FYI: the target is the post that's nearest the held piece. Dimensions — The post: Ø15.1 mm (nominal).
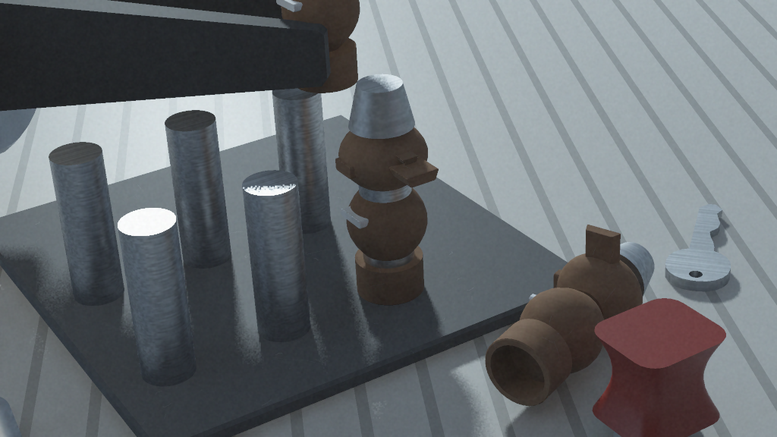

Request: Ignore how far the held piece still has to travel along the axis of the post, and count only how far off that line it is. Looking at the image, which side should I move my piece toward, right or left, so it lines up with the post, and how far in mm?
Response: Left, 9 mm
